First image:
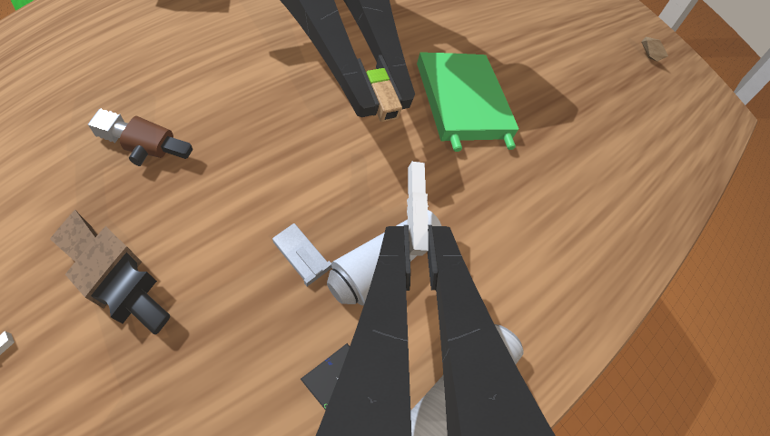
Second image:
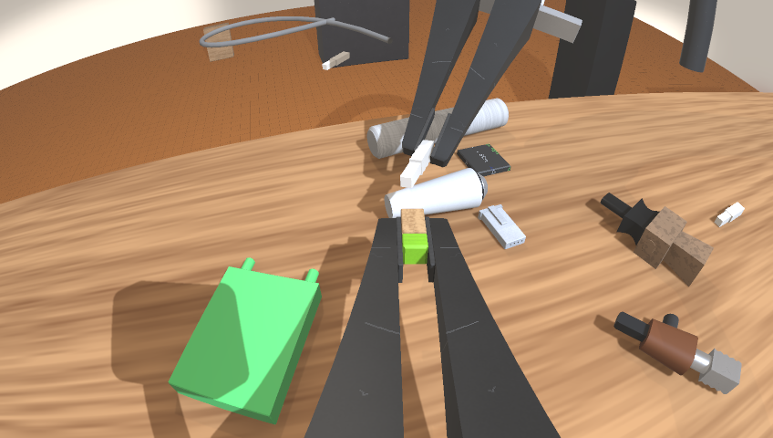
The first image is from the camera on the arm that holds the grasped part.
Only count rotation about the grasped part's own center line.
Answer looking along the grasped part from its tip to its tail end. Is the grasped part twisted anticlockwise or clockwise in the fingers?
anticlockwise
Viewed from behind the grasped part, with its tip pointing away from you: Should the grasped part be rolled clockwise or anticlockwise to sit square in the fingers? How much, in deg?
anticlockwise, 15 degrees
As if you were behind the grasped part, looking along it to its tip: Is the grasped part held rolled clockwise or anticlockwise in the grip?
clockwise
